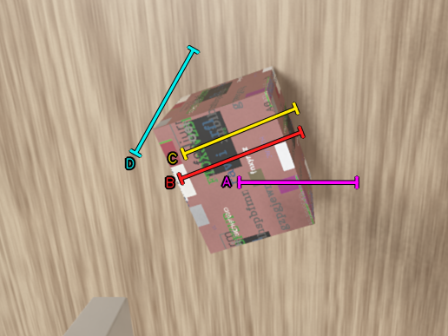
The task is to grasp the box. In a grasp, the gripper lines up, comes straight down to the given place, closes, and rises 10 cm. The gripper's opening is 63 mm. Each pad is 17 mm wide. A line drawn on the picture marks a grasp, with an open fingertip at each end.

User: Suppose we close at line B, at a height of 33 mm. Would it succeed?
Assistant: Yes.
